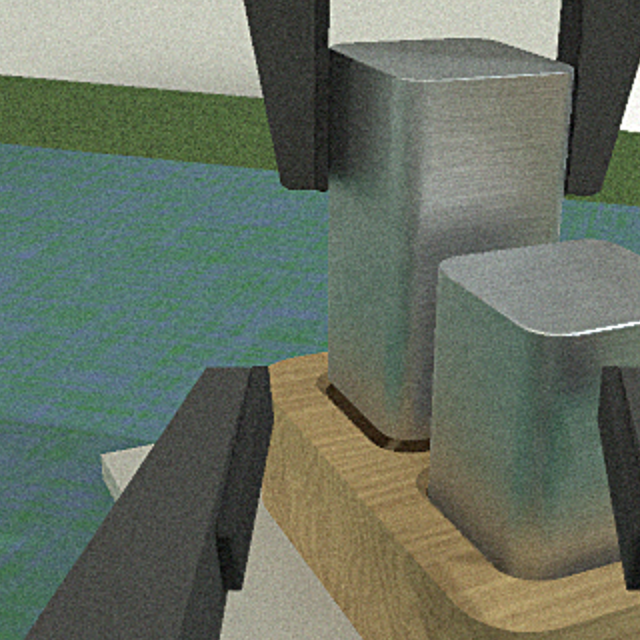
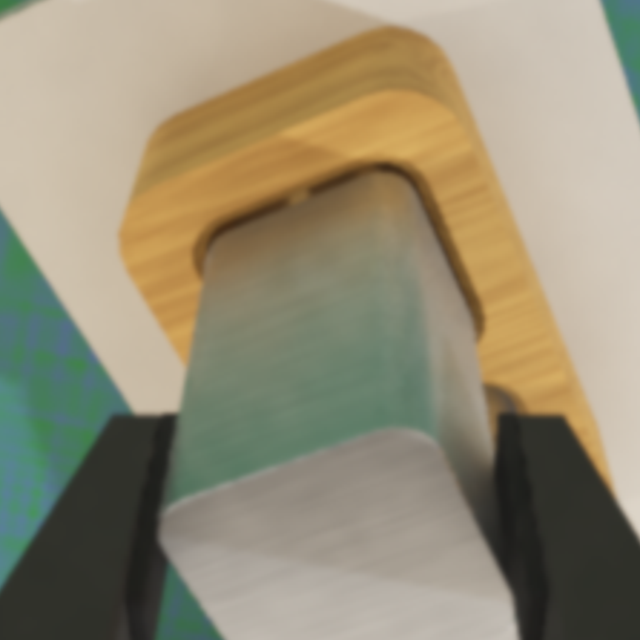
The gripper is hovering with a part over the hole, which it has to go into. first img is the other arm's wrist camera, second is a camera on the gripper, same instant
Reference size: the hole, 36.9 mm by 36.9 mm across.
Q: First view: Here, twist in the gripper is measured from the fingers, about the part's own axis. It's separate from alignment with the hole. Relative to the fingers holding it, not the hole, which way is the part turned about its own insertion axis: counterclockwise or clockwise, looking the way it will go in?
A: Counterclockwise
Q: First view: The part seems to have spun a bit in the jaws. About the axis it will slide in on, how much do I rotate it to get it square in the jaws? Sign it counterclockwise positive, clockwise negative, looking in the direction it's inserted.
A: -24°
